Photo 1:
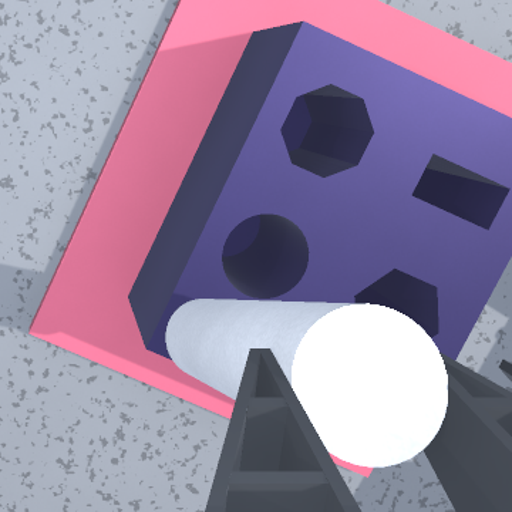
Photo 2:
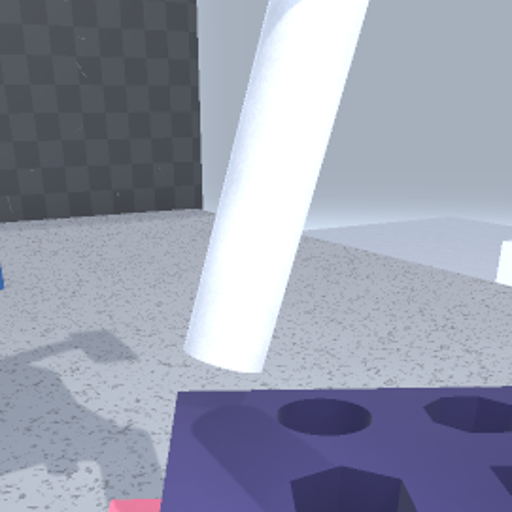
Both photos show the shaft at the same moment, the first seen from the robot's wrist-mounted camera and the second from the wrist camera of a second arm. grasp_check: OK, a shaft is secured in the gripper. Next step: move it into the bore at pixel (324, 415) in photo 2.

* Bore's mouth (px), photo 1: (265, 256)
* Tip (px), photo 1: (204, 338)
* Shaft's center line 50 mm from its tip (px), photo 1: (254, 352)
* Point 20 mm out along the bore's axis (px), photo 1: (287, 274)
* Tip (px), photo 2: (222, 359)
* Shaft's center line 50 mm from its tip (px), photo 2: (274, 168)
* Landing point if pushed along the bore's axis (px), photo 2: (223, 403)
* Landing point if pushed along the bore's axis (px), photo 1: (195, 322)

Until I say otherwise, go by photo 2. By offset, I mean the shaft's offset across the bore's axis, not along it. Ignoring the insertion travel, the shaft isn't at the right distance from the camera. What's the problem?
It's too far from the camera.

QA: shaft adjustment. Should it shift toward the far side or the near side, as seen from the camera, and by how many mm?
Near side, 8.4 mm

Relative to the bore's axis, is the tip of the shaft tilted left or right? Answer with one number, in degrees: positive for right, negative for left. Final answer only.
-15

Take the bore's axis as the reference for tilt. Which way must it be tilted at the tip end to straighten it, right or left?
right

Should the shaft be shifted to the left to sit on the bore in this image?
No

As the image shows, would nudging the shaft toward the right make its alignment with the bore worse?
No

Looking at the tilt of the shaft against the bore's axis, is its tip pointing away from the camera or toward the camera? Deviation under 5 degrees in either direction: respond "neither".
Toward
